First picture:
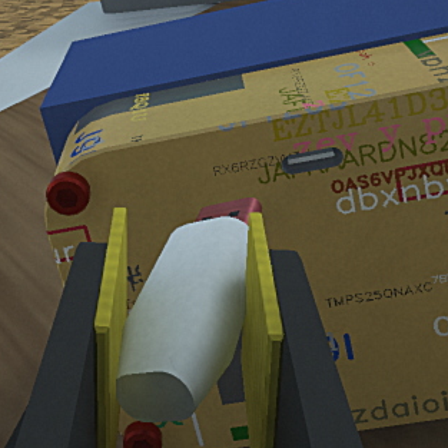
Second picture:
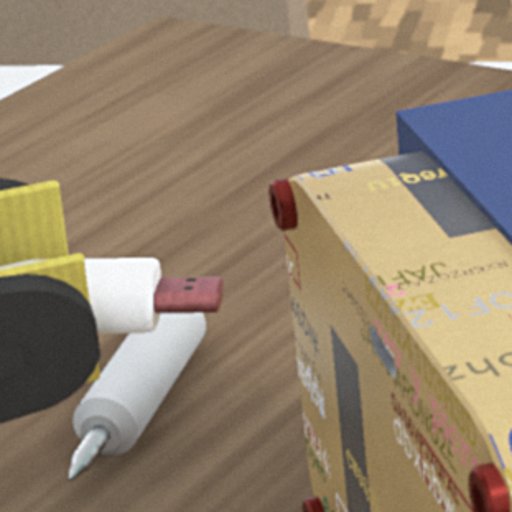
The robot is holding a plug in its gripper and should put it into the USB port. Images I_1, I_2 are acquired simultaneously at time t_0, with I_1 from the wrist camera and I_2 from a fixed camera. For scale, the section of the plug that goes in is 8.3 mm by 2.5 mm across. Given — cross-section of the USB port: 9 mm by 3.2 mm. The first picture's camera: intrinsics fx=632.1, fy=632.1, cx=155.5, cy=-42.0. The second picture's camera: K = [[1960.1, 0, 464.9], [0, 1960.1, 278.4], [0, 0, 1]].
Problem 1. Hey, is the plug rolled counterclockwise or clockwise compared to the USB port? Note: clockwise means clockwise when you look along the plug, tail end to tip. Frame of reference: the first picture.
Counterclockwise

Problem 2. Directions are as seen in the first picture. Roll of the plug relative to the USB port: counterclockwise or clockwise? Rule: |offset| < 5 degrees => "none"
Counterclockwise

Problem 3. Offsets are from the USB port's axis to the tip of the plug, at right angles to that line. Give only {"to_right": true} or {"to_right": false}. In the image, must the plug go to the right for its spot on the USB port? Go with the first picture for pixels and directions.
{"to_right": true}

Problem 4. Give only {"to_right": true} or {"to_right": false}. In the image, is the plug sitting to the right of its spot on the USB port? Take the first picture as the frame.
{"to_right": false}

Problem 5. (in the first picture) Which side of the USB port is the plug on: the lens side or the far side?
the lens side

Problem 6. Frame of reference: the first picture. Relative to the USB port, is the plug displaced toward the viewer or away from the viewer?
Toward the viewer

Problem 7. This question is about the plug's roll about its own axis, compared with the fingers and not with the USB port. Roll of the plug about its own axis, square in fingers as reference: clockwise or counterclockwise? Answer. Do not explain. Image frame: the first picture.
Counterclockwise

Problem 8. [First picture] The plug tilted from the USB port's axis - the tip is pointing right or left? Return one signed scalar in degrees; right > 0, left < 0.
17

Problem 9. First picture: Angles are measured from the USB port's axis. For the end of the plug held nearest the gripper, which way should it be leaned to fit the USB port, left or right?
right
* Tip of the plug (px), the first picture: (230, 209)
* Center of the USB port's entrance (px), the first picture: (312, 160)
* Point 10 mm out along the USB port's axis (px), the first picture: (327, 202)
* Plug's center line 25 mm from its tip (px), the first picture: (160, 378)
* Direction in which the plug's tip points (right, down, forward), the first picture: [0.35, -0.22, 0.91]
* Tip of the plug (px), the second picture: (220, 294)
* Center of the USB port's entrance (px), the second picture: (382, 351)
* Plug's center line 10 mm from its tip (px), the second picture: (128, 295)
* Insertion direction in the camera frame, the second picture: [0.94, -0.20, 0.29]
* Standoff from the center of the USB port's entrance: 0.014 m
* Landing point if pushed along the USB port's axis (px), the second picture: (346, 268)
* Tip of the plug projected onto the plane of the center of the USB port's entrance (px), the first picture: (224, 148)

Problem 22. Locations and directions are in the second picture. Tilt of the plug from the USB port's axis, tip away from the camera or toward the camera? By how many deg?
Toward, 14 degrees

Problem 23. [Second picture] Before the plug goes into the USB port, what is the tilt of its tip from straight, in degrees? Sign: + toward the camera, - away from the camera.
+14°
